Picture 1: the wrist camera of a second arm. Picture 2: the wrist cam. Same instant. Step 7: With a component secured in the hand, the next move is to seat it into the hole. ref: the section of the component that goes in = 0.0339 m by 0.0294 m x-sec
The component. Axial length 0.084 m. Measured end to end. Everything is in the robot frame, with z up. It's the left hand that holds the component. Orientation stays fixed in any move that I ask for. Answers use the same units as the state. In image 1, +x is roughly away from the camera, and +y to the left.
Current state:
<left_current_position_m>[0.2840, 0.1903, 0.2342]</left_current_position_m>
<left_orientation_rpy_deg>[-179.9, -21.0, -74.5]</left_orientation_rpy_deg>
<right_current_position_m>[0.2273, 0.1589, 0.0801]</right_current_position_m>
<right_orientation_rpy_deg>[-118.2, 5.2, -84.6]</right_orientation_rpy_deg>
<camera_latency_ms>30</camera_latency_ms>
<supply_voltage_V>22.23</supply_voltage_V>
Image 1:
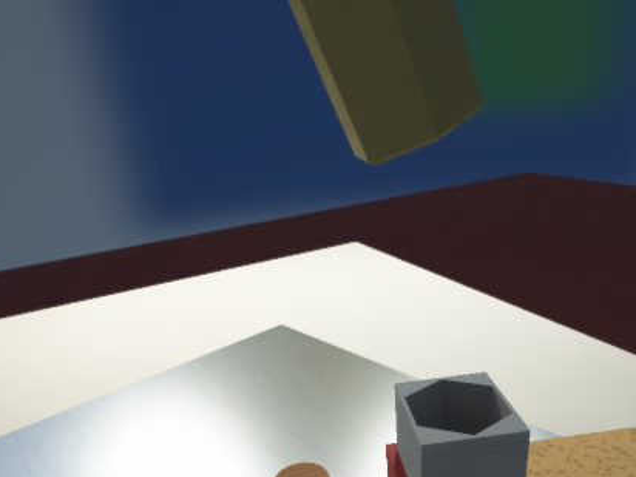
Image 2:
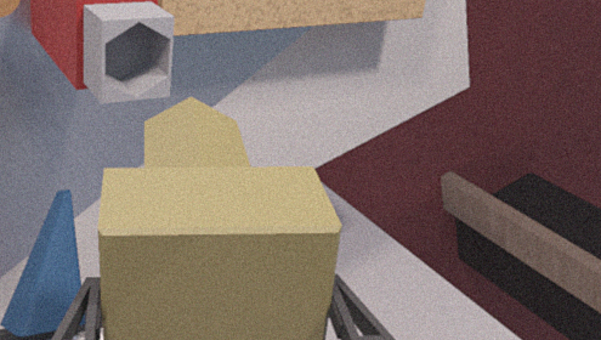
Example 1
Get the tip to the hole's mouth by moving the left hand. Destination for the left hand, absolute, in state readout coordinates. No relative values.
[0.2881, 0.1787, 0.1538]
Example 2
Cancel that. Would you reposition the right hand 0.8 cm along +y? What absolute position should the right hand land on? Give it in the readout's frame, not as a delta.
[0.2273, 0.1669, 0.0801]
